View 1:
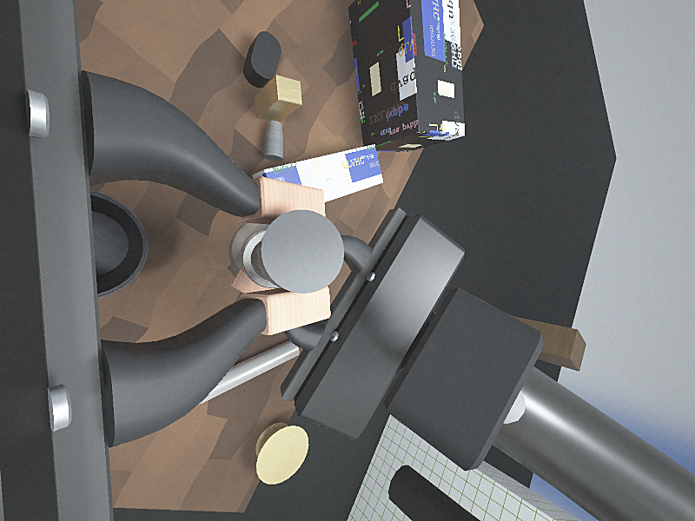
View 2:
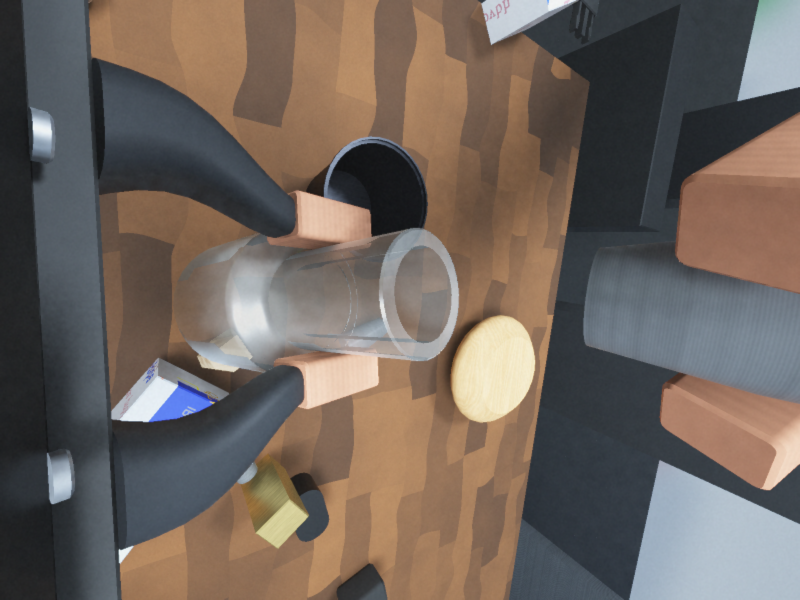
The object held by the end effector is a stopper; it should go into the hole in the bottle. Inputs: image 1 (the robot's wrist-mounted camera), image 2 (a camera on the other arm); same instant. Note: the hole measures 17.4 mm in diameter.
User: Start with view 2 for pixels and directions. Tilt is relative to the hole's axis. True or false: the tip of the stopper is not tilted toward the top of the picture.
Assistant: False

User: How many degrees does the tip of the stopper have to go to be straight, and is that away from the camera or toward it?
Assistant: 2°, away from the camera

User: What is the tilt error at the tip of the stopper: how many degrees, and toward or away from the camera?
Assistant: 2° toward the camera

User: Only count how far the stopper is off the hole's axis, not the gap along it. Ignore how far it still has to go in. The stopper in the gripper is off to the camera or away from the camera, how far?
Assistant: Away from the camera, 1 mm.

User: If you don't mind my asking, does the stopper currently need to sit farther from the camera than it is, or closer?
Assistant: closer

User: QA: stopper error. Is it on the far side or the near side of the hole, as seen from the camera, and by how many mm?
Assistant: Far side, 1 mm

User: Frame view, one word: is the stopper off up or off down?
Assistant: down

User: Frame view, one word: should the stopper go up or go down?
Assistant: up

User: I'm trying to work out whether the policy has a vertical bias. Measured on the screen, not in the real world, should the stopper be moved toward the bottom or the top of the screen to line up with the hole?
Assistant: Top
